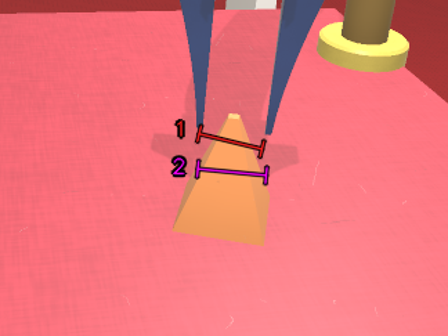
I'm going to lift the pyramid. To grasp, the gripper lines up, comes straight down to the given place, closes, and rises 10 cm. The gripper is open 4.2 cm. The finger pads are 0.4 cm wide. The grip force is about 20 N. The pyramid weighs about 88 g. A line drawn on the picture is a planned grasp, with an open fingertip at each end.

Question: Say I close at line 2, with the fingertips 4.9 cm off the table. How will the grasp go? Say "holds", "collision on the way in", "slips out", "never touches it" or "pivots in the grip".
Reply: never touches it
